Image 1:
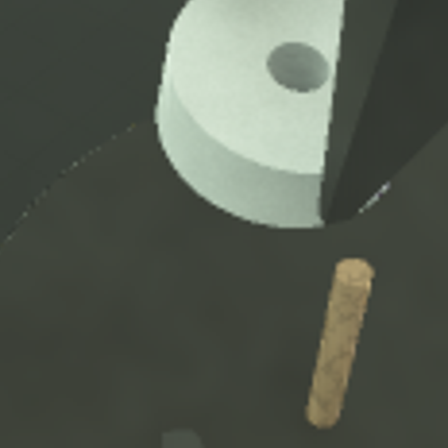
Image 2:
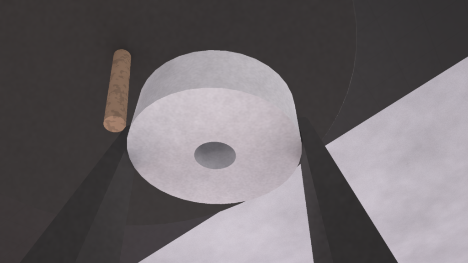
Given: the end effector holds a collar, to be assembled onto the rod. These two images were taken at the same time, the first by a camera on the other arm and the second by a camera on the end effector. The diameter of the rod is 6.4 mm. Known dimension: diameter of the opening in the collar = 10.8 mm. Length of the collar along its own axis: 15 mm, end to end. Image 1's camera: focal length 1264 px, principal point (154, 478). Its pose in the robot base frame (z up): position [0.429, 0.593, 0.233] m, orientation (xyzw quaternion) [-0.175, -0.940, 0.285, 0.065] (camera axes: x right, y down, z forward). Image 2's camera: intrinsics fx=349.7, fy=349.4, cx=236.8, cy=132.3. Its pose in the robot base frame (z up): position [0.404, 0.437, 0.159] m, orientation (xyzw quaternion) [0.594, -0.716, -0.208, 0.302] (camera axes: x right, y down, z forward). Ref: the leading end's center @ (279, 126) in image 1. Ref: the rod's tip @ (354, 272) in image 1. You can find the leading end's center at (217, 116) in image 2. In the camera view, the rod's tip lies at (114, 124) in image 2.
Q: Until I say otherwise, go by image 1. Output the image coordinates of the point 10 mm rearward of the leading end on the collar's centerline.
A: (292, 87)

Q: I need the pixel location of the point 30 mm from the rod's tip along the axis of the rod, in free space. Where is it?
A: (384, 135)

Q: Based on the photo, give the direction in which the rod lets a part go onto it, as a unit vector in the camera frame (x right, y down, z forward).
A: [-0.02, 0.56, 0.83]

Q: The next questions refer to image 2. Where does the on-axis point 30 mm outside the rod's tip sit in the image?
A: (105, 204)

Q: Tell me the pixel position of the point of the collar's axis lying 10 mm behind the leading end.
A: (215, 142)

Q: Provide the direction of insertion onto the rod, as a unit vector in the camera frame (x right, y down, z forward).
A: [-0.18, -0.66, 0.73]

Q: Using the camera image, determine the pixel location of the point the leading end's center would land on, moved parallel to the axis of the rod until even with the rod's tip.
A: (213, 101)

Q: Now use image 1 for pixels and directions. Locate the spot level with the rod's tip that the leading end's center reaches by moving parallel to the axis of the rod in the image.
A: (275, 158)

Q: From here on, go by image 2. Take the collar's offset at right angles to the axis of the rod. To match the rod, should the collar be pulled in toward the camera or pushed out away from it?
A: Pushed out

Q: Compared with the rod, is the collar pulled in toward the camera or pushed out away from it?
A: Pulled in

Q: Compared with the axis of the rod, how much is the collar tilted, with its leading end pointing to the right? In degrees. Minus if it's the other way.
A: 10

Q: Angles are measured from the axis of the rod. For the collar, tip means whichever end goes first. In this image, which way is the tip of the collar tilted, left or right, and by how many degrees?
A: Right, 10 degrees

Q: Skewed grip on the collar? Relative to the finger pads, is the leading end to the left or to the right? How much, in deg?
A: 0°

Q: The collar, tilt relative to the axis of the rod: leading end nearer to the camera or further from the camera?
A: Nearer

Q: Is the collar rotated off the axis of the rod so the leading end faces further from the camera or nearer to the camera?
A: Nearer

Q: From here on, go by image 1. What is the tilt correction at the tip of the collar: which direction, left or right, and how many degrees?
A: Right, 8°

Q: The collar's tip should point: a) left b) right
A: b
